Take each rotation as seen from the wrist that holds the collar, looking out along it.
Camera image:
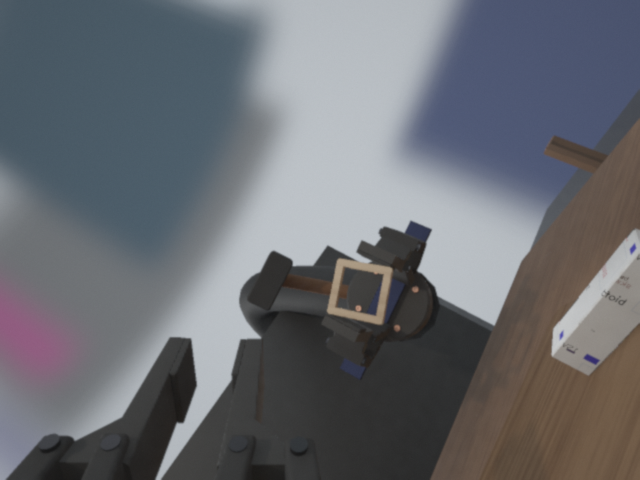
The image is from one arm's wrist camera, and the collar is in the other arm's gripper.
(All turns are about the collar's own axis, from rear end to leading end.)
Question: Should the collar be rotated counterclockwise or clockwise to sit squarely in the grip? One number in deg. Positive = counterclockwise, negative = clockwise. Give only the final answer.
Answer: 15
